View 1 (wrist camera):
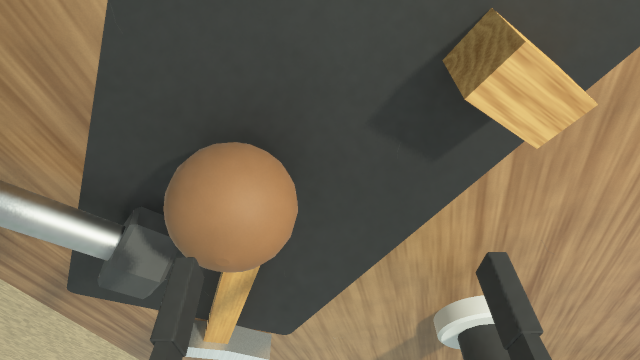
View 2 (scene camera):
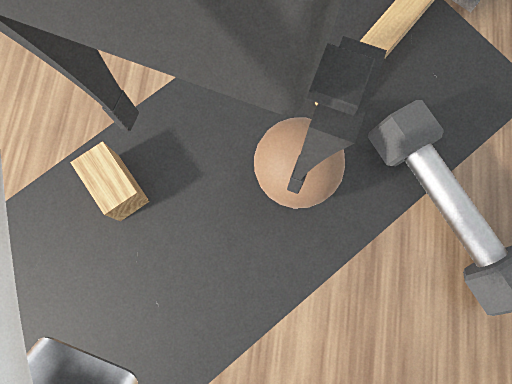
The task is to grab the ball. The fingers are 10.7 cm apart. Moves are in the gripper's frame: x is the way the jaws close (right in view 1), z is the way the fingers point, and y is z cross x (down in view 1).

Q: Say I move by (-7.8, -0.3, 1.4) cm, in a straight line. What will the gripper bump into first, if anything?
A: Nothing

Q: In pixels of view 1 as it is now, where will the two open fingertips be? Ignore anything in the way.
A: (10, 235) and (279, 231)
